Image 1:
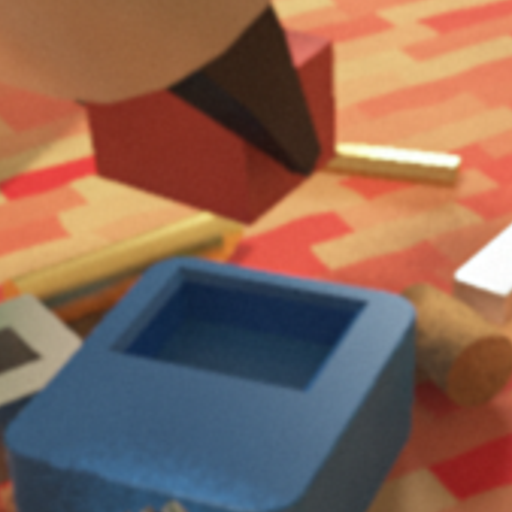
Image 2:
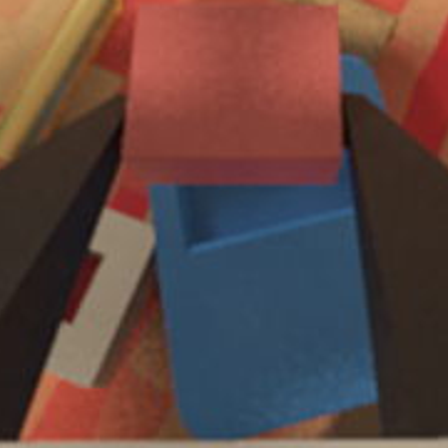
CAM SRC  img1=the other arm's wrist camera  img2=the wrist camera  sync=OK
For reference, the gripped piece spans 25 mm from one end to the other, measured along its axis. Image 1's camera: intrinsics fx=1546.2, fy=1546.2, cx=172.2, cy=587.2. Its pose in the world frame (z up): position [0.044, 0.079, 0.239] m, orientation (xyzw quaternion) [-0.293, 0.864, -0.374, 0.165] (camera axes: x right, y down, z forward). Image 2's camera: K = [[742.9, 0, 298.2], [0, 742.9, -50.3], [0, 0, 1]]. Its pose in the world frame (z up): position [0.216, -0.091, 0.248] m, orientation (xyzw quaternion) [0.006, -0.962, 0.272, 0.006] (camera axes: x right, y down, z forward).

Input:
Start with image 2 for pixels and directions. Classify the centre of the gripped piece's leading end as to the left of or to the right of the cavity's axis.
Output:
Left
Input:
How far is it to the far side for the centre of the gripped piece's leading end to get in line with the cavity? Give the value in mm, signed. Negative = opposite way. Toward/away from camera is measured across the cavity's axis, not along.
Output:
0.2
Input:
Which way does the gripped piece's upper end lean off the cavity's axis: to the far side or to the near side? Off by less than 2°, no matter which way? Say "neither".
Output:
Near side
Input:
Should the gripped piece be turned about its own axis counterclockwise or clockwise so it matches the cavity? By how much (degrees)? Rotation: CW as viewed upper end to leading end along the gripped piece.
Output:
Counterclockwise, 13°
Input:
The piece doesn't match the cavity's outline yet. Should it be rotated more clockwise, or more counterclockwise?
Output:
It should be rotated more counterclockwise.
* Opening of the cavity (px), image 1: (240, 325)
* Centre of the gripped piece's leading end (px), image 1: (216, 167)
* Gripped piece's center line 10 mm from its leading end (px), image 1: (211, 121)
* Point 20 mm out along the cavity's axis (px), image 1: (236, 243)
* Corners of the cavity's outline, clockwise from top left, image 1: (184, 272), (358, 304), (302, 385), (119, 347)
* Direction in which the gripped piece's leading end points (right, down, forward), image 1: [0.10, 0.70, 0.70]
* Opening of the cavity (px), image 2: (263, 158)
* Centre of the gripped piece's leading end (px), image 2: (241, 113)
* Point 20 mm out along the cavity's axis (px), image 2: (261, 134)
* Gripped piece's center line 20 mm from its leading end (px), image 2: (236, 85)
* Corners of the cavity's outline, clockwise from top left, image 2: (173, 116), (327, 82), (360, 203), (193, 244)
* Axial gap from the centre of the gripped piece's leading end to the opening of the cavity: 36.3 mm
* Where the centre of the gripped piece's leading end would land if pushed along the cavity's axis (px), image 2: (248, 161)
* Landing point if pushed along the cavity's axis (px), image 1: (224, 322)
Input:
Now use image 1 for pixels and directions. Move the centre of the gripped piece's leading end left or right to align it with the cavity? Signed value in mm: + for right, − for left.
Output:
3.4
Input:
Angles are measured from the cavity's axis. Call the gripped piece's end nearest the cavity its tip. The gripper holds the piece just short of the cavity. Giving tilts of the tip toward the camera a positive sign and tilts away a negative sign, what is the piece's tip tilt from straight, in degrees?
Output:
-3°
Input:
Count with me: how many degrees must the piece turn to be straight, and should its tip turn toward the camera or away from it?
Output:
3 degrees, toward the camera.
